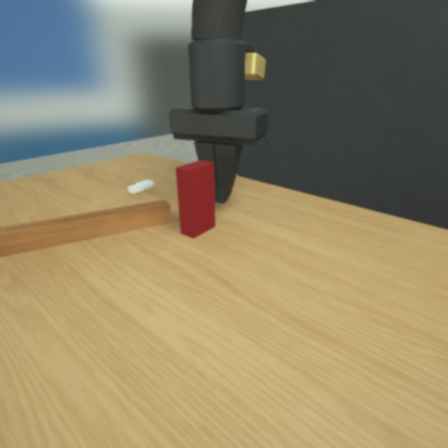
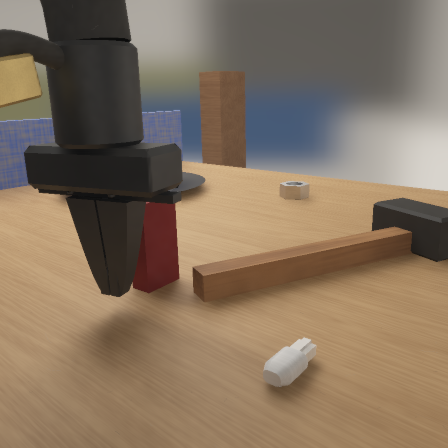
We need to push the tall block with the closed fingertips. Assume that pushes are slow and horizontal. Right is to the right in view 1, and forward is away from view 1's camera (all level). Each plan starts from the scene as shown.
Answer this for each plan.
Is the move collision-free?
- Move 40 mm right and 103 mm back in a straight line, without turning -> No.
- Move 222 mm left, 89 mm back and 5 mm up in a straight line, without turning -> No.
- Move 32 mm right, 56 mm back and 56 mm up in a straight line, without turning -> Yes.
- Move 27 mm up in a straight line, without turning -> Yes.
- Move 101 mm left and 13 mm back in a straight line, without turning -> No.
